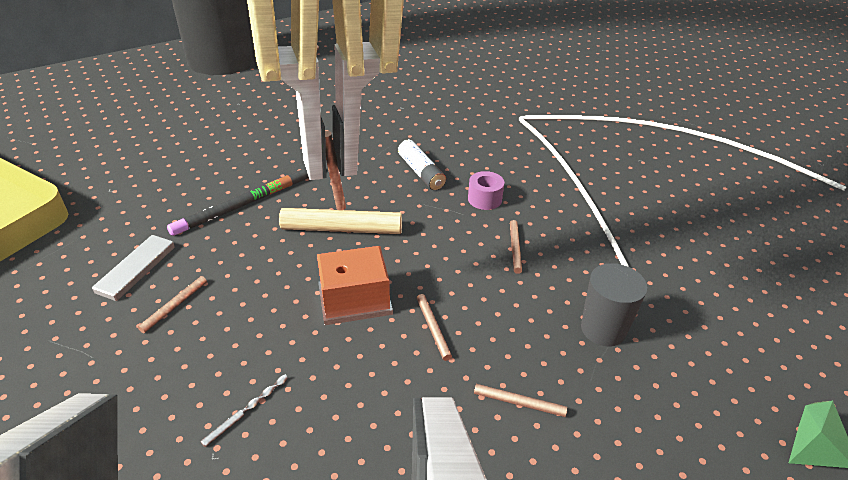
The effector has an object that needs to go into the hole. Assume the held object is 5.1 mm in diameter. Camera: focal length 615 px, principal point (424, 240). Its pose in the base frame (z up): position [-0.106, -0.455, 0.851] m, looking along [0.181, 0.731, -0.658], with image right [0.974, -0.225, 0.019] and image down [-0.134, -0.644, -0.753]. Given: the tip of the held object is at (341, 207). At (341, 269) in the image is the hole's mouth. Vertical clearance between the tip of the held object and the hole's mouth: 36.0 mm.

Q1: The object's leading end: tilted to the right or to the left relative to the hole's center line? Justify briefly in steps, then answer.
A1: Leading end at (341, 207)
30 mm back along its center line: (331, 161)
If it were straight, that would be at (337, 159)
The difference has a component of 5.6 px to the left
At about 2.06 px/mm, that's 5.6 / 2.06 = 2.7 mm
Its rear end leans asin(2.7 / 30) = 5° that way, so its leading end points to the right
=> Right
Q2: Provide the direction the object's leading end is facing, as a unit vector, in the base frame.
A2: [0.09, 0.03, -1.00]
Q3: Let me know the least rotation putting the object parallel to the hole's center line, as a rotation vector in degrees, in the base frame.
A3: [-2, 5, 0]
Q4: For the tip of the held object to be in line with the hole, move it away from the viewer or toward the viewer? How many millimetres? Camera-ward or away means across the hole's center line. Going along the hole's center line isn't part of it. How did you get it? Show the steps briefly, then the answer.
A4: Leading end at (341, 207), hole at (341, 269)
Gap along the axis ≈ 36.0 mm
Pushed straight in, it lands at (345, 257)
Its miss has a component of 11.0 px away from the viewer
Scale that way ≈ 1.23 px/mm
Offset = 11.0 / 1.23 = 8.9 mm
=> 8.9 mm toward
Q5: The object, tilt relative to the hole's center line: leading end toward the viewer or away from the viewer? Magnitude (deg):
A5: 2° away
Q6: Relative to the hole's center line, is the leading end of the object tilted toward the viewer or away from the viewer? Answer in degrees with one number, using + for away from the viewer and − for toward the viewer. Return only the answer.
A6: 2
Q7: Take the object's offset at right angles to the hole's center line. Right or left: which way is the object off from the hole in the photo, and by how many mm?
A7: Right, 2.7 mm
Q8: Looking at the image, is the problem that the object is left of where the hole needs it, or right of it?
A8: It's right of it.
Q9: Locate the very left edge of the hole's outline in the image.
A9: (336, 269)
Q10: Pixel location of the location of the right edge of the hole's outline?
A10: (347, 268)
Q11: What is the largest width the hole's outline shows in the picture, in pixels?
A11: 11
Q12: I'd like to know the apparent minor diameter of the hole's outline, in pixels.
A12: 7
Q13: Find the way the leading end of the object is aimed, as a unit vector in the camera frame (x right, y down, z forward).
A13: [0.06, 0.72, 0.69]
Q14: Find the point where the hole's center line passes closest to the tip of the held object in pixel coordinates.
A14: (337, 218)
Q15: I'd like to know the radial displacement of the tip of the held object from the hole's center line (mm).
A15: 9.3
